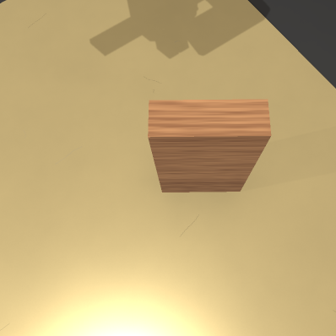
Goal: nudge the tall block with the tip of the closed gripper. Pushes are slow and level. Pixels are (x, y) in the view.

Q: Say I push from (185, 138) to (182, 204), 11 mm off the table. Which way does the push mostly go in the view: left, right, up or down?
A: down

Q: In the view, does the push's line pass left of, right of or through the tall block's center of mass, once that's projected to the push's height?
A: Left of it

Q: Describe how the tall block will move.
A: It slides, and turns counterclockwise by about 60° (seen from above).
